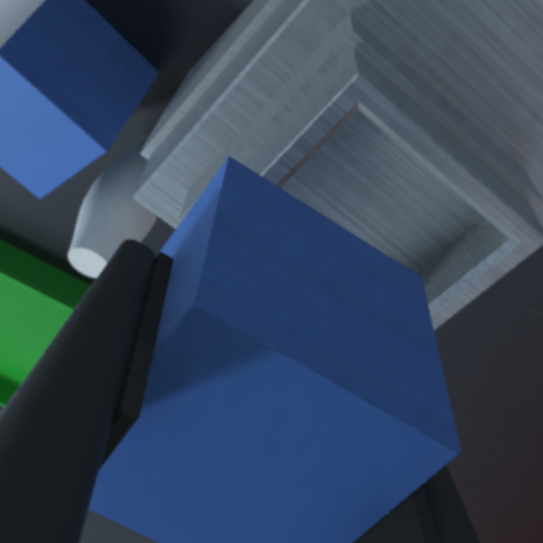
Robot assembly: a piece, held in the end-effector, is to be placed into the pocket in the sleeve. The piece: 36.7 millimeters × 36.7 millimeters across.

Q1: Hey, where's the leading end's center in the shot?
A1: [262, 296]

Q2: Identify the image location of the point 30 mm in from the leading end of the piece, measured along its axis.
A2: [249, 429]

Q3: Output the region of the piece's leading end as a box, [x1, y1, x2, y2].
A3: [113, 154, 421, 411]

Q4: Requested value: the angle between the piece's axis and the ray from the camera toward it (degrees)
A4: 36°

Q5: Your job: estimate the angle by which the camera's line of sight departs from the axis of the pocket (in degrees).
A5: 32°

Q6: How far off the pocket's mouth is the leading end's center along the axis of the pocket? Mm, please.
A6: 20 mm

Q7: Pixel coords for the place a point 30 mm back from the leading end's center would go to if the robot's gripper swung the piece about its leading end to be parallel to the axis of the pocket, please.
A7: [250, 430]

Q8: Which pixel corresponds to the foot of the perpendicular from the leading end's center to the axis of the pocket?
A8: [368, 312]

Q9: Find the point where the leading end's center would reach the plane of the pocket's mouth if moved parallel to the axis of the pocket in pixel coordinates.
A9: [268, 234]

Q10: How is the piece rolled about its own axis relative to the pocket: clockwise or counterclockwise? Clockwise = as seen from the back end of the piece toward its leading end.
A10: counterclockwise

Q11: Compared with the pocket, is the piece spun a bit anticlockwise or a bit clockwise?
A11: anticlockwise

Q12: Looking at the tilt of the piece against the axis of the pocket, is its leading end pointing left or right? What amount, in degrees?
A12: 0°

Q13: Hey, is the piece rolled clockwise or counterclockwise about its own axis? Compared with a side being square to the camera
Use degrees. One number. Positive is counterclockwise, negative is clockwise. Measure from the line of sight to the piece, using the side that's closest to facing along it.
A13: -29

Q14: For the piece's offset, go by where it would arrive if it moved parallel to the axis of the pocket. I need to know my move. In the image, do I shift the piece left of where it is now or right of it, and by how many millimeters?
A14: Right of it, 17 mm

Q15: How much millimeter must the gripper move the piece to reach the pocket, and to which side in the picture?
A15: 17 mm to the right

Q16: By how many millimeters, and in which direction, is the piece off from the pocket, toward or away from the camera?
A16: 3 mm toward the camera
